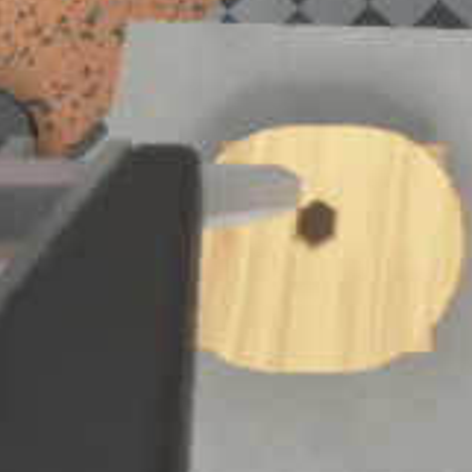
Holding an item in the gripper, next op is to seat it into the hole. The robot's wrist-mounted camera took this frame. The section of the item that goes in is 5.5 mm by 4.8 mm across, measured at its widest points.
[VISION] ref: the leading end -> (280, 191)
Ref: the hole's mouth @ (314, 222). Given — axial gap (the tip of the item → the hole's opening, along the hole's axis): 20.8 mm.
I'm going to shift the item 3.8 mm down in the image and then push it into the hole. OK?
Not yet. Tilt the item's back end 3 deg right, pivoting on its leading end. Then make that move, and push it straight in.
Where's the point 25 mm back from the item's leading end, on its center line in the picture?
(200, 197)
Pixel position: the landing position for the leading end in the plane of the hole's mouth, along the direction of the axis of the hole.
(317, 189)
